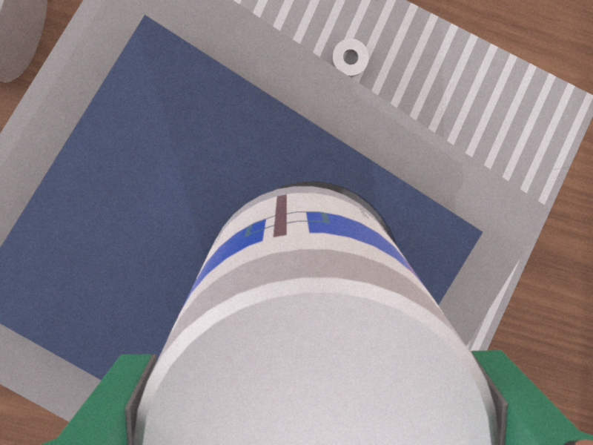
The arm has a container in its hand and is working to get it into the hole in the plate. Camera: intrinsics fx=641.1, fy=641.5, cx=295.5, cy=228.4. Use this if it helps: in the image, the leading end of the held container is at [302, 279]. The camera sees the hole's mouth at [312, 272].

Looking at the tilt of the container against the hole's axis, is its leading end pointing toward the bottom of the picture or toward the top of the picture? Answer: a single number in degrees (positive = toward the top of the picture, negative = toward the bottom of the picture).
9
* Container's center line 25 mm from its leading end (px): [304, 303]
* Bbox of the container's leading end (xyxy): [213, 191, 391, 362]
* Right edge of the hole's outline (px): [400, 271]
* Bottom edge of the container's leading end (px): [302, 362]
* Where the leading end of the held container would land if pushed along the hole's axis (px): [297, 274]
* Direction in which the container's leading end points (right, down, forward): [-0.01, -0.21, 0.98]
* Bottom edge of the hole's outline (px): [312, 361]

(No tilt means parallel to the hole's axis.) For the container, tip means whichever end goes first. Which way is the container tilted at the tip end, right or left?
Right

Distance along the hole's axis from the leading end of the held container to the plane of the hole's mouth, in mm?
Hard to tell from nearly end-on: roughly 0 to 21 mm. A side view would settle it.

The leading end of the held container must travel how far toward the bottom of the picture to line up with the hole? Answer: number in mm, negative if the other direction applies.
-1

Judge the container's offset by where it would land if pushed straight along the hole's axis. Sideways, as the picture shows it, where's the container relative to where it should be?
Too far left

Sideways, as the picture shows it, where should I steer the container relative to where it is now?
Further right
